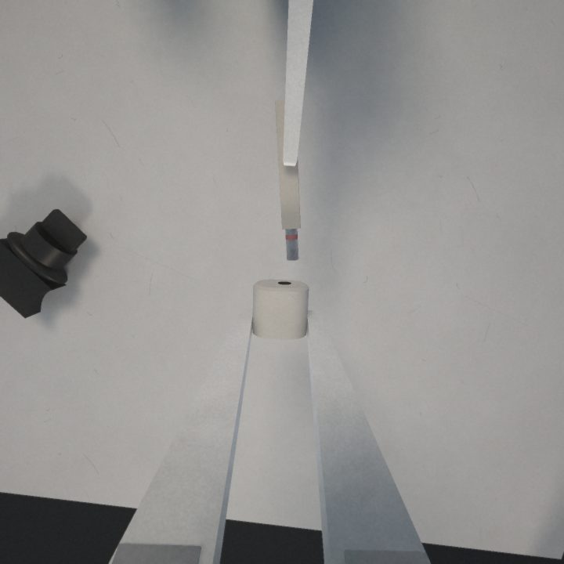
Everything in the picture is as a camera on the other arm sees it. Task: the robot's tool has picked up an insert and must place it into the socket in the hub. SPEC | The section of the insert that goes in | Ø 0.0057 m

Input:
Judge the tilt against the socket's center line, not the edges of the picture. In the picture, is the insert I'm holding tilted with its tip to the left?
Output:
No

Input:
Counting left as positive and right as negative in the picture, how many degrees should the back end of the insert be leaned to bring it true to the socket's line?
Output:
-5°

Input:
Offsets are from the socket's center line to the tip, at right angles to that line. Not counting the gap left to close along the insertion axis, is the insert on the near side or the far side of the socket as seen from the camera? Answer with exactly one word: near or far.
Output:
far

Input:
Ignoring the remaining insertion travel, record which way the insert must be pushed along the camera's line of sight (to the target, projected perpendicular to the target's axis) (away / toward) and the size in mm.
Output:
Toward, 18.2 mm

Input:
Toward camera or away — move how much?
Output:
18.2 mm toward the camera.

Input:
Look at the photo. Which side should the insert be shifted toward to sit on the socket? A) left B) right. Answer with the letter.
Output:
A

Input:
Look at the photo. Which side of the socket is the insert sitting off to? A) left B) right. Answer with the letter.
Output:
B

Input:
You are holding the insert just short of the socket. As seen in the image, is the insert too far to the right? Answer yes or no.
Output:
Yes
